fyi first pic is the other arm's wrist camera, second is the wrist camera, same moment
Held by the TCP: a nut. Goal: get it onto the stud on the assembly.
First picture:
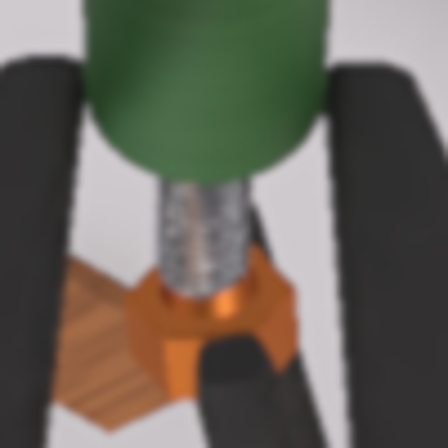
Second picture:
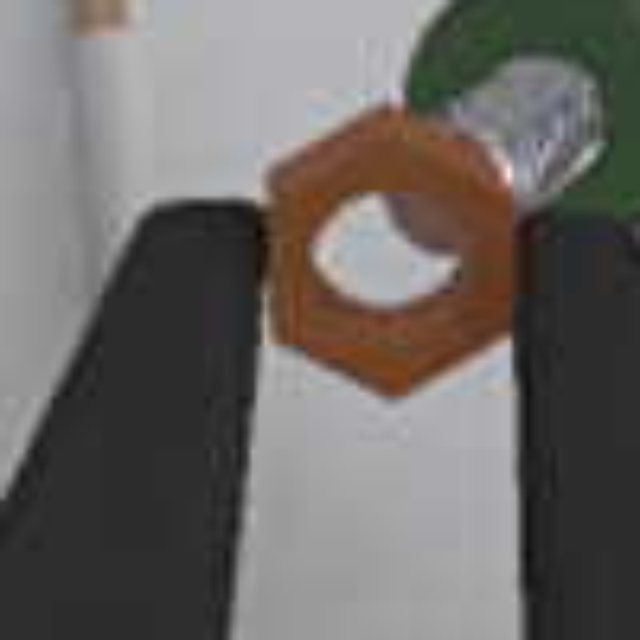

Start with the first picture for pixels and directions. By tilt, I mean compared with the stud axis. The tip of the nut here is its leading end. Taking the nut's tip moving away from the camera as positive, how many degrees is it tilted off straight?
18.4°

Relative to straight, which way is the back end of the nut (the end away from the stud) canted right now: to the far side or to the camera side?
Camera side

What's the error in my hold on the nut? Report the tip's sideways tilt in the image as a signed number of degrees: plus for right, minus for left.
-5.5°

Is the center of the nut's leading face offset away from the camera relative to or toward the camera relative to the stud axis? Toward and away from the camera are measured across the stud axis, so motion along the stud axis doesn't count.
Away

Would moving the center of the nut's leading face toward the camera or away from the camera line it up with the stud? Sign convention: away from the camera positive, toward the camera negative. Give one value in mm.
-1.2
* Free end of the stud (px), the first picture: (202, 259)
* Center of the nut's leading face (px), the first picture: (209, 287)
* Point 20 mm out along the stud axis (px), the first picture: (198, 428)
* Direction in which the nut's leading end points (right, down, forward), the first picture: [-0.07, -0.87, -0.49]
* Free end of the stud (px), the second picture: (446, 193)
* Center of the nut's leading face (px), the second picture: (386, 229)
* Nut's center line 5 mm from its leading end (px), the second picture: (391, 269)
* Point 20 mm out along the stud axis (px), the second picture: (301, 308)
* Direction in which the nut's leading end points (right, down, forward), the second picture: [-0.07, -0.27, 0.96]
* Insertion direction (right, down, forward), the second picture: [0.25, -0.18, 0.95]
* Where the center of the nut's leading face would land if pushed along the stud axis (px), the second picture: (418, 204)
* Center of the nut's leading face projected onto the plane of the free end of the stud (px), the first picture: (210, 243)

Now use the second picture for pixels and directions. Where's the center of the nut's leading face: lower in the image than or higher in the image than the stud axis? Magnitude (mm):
0.5 mm lower

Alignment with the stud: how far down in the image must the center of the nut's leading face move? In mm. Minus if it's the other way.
-0.5
